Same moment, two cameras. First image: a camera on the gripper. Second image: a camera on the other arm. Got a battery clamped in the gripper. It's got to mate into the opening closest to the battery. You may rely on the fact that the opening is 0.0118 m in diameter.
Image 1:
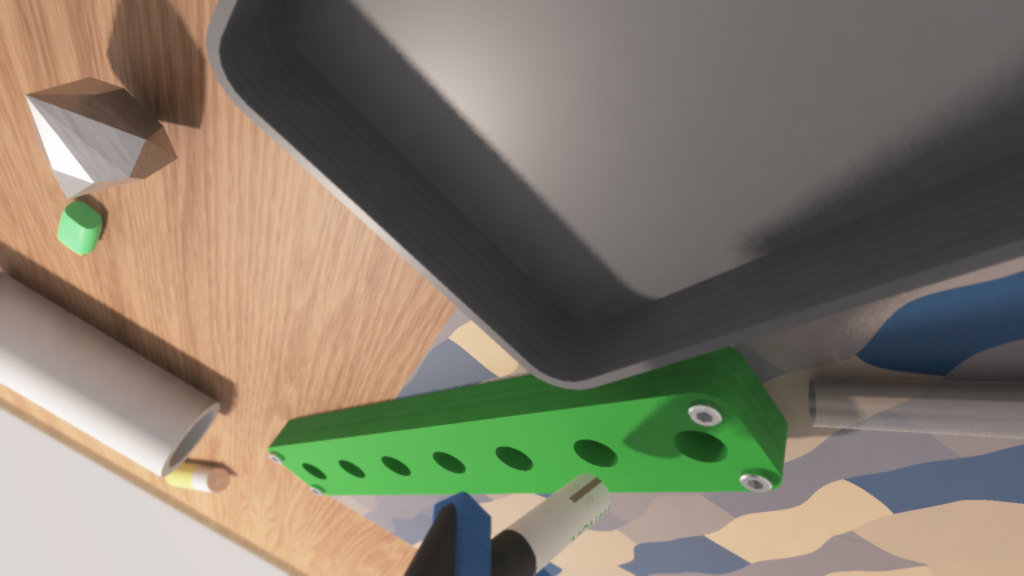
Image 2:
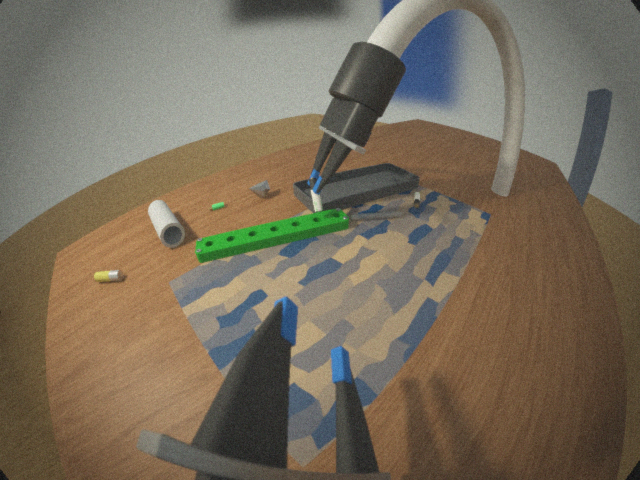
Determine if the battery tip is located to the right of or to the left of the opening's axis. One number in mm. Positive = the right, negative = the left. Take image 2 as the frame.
3.3
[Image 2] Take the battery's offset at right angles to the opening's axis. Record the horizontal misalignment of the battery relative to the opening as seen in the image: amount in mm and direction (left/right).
3.3 mm right
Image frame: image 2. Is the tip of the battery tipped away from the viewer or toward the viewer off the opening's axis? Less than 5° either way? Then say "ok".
toward
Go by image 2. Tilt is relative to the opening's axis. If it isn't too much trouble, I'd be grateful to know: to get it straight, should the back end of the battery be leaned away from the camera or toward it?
Toward
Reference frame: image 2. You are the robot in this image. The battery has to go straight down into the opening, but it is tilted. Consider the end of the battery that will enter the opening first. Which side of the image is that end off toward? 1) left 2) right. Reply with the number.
2
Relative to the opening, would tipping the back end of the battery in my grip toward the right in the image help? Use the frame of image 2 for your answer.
Yes
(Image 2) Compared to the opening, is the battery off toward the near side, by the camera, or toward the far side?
Toward the far side, 1.7 mm.
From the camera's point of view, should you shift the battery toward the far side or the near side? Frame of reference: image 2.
The near side
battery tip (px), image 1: (592, 493)
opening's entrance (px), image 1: (595, 453)
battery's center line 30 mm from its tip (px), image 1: (512, 556)
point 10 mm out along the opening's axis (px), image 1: (583, 487)
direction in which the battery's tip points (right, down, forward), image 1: [0.64, -0.18, 0.75]
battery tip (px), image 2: (319, 211)
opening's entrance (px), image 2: (316, 219)
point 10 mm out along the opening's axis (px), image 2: (316, 213)
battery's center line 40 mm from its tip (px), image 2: (313, 181)
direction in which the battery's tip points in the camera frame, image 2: [0.19, 0.98, 0.07]
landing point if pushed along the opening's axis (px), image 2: (319, 218)
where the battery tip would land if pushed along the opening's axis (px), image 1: (606, 451)
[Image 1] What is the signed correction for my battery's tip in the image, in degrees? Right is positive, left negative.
-21°
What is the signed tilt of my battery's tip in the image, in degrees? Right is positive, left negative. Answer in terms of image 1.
21°
